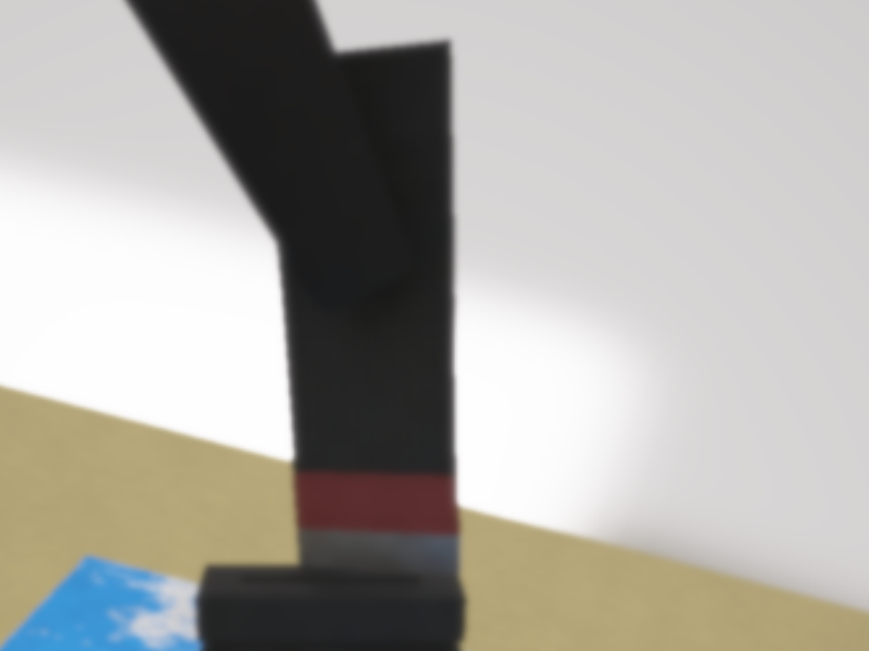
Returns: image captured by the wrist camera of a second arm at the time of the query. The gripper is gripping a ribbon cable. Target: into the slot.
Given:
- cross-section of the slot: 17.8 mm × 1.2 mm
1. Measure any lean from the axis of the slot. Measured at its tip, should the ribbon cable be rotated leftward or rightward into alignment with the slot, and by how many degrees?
Leftward, 3°
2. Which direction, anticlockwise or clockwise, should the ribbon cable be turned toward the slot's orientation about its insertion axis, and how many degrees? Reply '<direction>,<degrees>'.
anticlockwise,19
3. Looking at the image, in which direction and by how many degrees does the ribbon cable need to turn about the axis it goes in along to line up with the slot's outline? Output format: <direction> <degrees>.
counterclockwise 19
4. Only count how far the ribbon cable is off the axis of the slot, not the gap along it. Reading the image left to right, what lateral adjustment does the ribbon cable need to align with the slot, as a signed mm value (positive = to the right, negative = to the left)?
-4.8 mm
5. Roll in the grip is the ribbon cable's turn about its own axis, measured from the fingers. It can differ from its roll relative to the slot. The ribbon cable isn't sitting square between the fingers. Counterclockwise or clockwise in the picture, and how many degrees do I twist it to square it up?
Counterclockwise, 19°
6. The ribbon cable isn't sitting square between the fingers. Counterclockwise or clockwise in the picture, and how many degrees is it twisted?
Clockwise, 19°
